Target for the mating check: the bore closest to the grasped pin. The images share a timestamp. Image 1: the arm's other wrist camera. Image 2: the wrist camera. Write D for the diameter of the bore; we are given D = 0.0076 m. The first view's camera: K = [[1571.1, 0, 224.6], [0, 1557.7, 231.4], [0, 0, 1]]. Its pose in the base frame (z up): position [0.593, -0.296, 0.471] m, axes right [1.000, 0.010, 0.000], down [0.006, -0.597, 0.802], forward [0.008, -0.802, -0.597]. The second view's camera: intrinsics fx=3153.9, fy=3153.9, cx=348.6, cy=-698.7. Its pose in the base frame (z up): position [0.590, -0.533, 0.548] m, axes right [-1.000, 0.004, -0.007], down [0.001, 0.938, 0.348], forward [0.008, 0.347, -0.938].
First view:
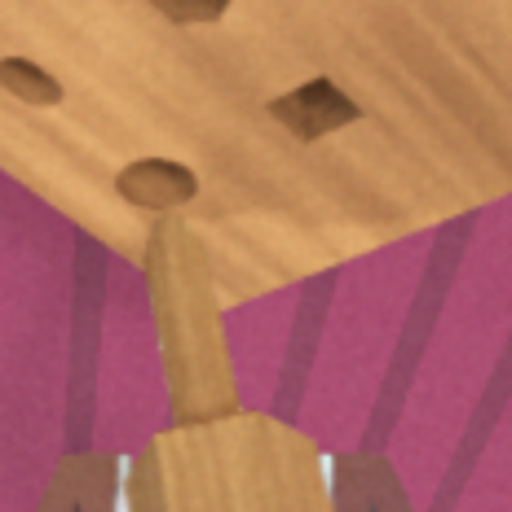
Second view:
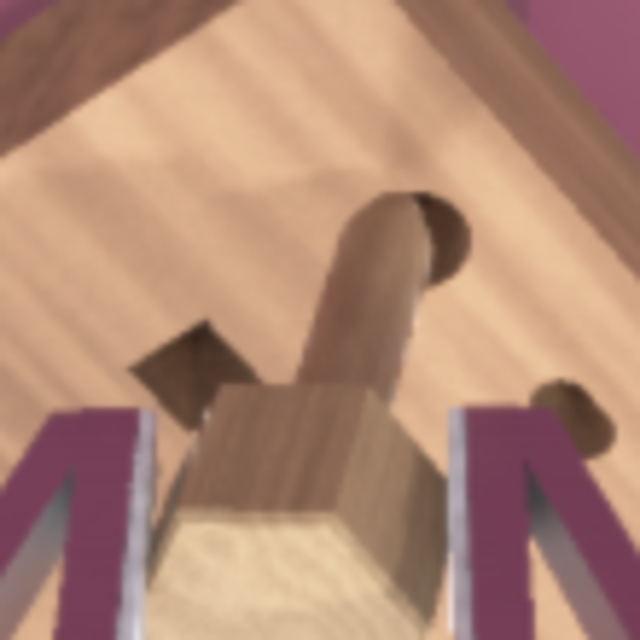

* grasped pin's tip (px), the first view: (167, 224)
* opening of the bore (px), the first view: (156, 184)
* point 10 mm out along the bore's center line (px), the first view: (153, 273)
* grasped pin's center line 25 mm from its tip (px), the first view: (217, 459)
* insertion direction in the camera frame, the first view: [0.00, -0.80, 0.60]
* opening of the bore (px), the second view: (411, 241)
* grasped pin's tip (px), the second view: (396, 212)
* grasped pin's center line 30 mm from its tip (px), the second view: (296, 553)
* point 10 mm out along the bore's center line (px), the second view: (413, 345)
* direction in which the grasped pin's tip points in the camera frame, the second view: [0.19, -0.34, 0.92]
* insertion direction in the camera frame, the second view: [0.01, -0.35, 0.94]
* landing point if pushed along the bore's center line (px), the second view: (395, 193)
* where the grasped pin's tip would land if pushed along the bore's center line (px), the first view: (168, 208)
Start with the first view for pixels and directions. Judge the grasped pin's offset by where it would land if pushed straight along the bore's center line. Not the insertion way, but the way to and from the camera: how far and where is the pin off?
3.6 mm too far from the camera
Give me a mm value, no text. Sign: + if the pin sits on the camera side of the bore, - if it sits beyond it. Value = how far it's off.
-3.6
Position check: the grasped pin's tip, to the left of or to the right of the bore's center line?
right
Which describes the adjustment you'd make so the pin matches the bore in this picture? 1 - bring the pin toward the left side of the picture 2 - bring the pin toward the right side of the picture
1
